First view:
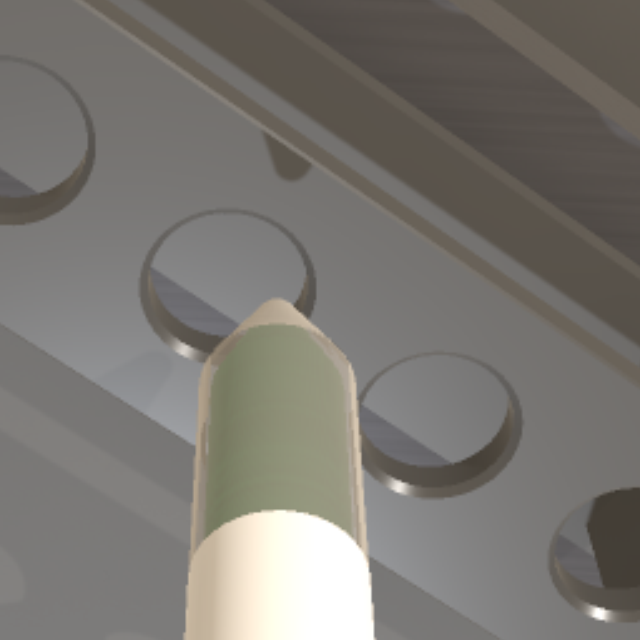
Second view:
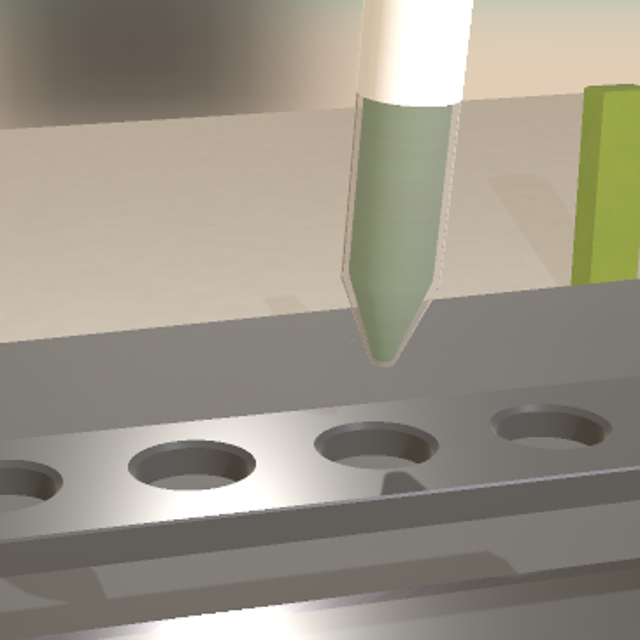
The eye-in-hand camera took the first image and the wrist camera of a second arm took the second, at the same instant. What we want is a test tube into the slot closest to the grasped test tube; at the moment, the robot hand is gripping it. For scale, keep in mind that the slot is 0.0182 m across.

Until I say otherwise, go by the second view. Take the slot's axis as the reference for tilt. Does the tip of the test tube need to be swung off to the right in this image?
Yes.

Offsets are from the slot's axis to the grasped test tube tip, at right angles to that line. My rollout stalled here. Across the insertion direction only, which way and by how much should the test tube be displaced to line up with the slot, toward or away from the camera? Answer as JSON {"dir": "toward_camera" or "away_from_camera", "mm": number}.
{"dir": "toward_camera", "mm": 6.1}

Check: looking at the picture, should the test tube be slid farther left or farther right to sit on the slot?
Farther left

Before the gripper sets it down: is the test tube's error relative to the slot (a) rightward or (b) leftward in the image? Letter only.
a

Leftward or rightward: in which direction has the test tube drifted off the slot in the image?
Rightward

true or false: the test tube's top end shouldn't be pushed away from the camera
false
